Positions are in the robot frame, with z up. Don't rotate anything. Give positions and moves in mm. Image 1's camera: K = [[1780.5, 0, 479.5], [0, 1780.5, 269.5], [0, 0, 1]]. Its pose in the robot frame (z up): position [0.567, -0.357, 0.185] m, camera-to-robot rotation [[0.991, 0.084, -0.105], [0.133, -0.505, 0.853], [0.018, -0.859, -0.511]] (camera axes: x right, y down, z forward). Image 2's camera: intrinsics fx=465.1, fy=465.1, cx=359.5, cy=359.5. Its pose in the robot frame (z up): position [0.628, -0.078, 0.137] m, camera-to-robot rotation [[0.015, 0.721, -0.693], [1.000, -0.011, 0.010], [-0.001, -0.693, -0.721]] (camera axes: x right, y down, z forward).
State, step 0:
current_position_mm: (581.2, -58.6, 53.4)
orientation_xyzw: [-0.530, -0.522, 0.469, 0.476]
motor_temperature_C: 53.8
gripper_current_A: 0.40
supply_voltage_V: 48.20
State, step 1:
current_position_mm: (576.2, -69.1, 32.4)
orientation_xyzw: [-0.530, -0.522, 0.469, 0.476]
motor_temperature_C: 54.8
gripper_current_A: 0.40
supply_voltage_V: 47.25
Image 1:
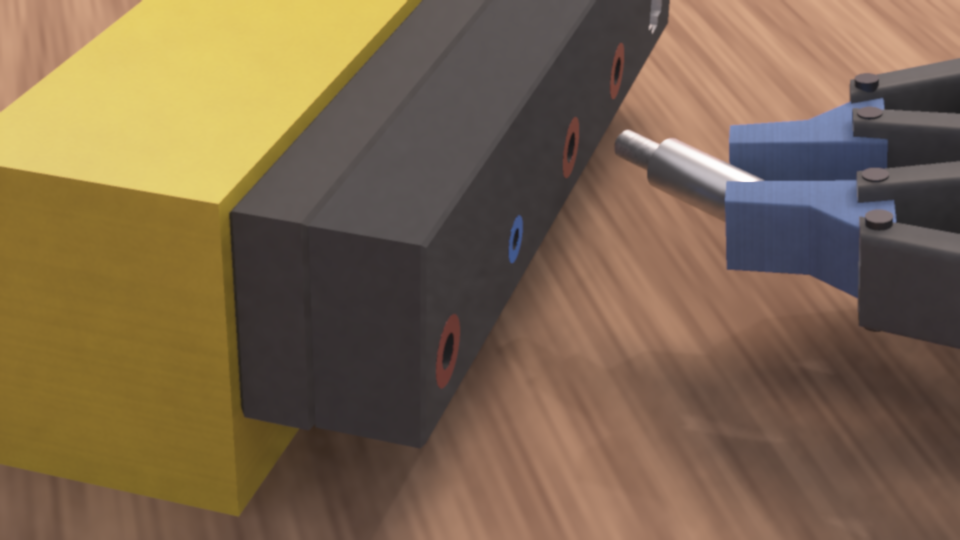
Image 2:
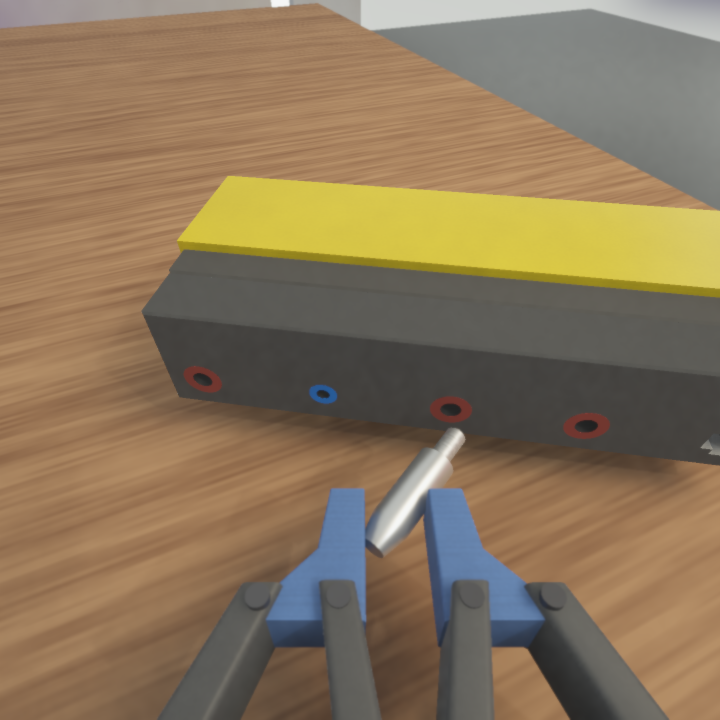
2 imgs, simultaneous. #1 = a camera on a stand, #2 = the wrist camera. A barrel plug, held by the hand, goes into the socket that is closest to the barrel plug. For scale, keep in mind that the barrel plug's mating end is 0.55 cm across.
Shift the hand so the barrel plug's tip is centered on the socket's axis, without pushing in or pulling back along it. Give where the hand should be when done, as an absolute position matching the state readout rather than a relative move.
(575.9, -70.9, 30.5)
